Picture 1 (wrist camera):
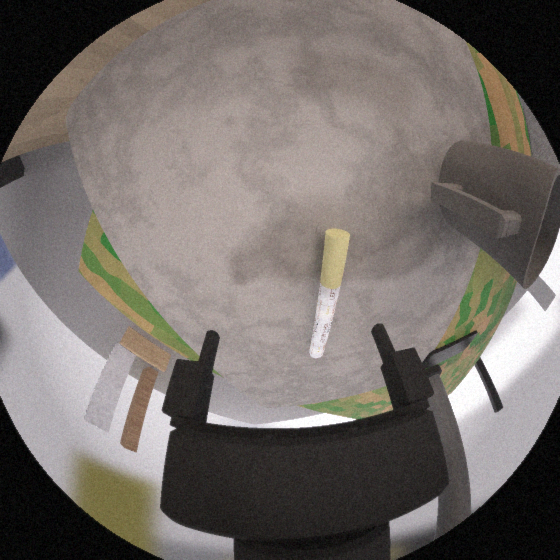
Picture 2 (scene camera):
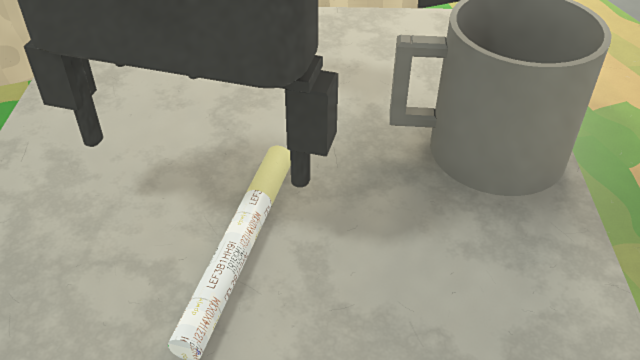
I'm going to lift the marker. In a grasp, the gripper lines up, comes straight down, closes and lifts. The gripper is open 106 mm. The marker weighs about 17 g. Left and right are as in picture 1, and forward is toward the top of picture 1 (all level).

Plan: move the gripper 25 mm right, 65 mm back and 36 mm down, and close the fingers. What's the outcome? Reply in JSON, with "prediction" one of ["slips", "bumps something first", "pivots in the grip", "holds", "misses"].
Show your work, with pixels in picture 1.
Open fingertips: (264, 344) and (360, 338)
Their height above the table: 7 mm
Way in: clear.
The fingers overlap it by 9 mm from their tips.
Width at the pads: 15 mm
Once gripped, the pads press on it about 5° from head-on.
Weight: about 17 g
Center of mass: (325, 309), 51 mm horizontally from the middle of where it's gripped
The pads can hold that.
Answer: {"prediction": "holds"}
